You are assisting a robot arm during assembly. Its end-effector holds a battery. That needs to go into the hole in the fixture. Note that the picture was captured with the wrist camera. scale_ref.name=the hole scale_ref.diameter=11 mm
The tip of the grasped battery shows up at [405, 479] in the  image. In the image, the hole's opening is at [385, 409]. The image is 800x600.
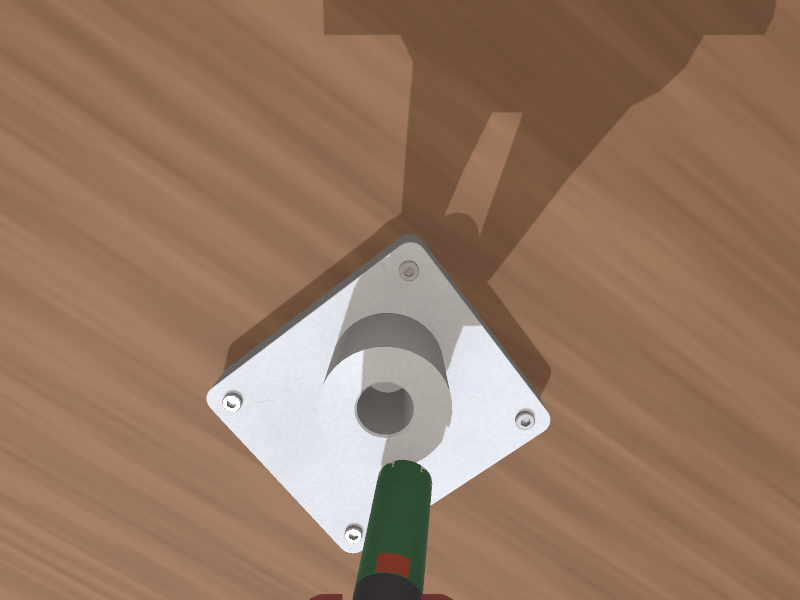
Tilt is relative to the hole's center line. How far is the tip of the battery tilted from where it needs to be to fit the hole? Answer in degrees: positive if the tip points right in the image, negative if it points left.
+6°
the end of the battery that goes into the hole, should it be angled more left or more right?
left
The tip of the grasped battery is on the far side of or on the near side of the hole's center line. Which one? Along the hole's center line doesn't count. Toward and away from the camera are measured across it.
far side
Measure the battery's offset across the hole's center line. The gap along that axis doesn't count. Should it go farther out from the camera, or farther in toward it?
Farther in toward the camera, 13.2 mm.
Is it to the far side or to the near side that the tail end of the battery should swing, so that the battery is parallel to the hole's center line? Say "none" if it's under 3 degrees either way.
near side
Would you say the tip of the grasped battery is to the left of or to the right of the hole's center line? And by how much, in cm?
right, 0.40 cm
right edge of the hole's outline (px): [414, 410]
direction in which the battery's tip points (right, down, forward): [0.11, -0.43, 0.90]
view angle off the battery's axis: 44 degrees
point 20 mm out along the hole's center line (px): [382, 467]
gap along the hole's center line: 0.30 cm
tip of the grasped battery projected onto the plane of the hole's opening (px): [405, 471]
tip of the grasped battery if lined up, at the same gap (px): [384, 417]
